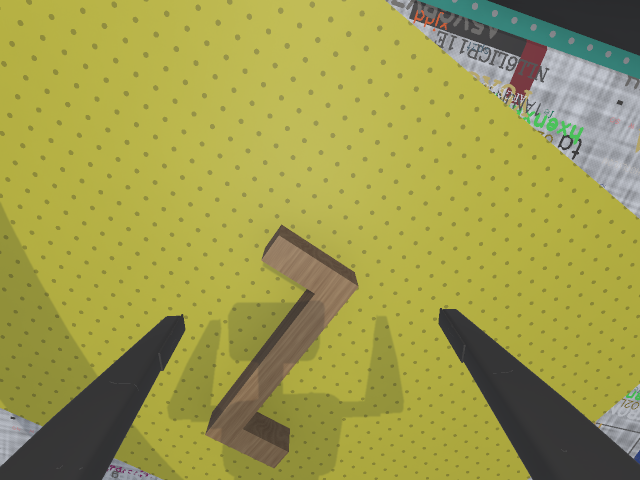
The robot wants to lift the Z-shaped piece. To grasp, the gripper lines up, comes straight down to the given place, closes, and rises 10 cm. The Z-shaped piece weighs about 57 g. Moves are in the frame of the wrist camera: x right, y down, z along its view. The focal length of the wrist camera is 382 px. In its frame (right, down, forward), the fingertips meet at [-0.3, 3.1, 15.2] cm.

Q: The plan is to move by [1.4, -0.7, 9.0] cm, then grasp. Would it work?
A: Yes

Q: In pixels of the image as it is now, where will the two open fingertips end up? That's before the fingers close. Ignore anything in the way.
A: [257, 280] and [417, 277]

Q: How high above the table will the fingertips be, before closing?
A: 1.2 cm

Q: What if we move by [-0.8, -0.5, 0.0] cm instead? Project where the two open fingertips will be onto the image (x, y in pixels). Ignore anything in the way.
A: [164, 308] and [419, 302]

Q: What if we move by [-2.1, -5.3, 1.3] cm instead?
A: [145, 192] and [381, 188]

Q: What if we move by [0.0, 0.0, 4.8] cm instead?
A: [217, 302] and [410, 297]

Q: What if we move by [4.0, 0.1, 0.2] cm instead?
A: [287, 323] and [537, 317]

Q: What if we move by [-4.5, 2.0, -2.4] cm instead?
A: [23, 398] and [329, 389]

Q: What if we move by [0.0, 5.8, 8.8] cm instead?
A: [234, 384] and [395, 379]

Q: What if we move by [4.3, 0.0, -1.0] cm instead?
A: [291, 327] and [560, 320]
